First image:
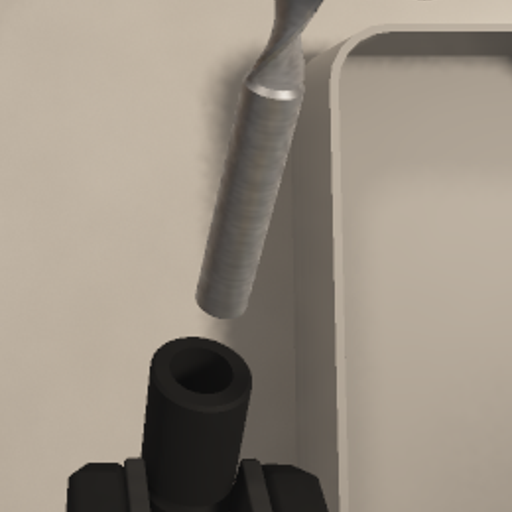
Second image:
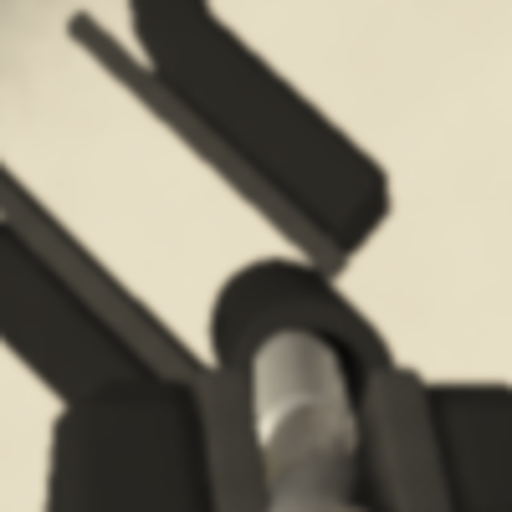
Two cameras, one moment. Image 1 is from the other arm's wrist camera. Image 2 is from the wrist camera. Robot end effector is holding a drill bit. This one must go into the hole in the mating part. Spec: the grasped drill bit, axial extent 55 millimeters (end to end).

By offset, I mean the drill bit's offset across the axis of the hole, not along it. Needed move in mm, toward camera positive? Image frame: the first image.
-3.3 mm

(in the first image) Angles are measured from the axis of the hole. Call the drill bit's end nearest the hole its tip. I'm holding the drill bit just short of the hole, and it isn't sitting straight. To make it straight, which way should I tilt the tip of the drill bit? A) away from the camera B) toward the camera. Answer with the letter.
B

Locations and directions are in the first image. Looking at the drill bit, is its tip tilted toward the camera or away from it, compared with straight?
away

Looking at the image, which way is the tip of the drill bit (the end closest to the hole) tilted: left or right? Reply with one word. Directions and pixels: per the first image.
left

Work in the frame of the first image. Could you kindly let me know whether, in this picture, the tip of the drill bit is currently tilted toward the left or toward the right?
The tip is tilted toward the left.
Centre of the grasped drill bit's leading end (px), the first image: (219, 303)
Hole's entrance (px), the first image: (201, 369)
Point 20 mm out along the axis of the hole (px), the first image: (223, 213)
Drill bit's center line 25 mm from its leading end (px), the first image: (275, 75)
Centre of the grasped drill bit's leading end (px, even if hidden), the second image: (296, 374)
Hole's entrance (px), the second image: (316, 385)
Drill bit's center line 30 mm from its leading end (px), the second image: (310, 471)
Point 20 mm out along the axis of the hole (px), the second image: (360, 447)
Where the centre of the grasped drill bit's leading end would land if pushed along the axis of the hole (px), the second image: (276, 343)
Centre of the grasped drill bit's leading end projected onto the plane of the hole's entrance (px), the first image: (206, 395)
